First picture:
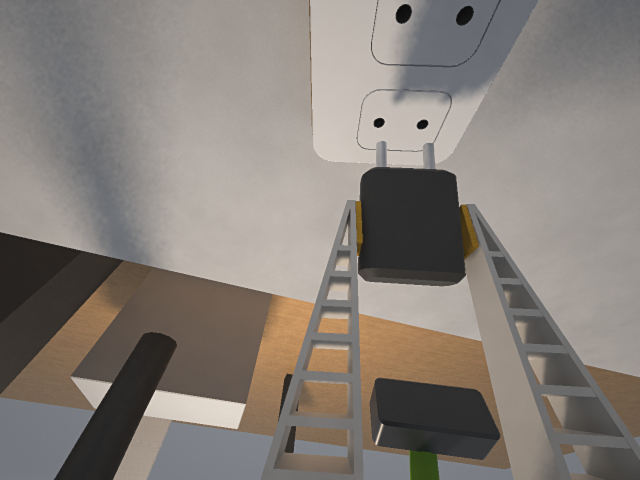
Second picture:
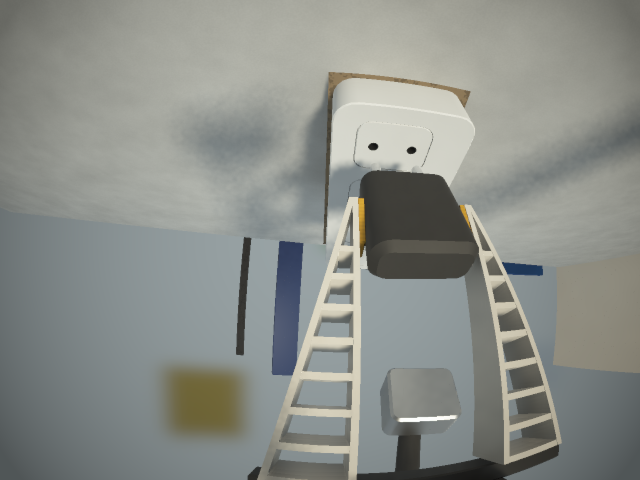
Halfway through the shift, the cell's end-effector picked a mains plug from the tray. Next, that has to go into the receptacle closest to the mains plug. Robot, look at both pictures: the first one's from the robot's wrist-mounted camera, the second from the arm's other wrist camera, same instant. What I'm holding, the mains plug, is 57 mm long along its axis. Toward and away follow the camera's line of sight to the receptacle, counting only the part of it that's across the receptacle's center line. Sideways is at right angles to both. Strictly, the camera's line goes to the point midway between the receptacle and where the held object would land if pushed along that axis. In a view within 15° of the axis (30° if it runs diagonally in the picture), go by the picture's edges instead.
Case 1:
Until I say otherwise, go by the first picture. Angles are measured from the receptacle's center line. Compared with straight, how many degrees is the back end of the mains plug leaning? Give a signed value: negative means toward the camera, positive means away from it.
+13°

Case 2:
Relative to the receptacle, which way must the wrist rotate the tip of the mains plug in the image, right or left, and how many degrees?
Left, 6 degrees
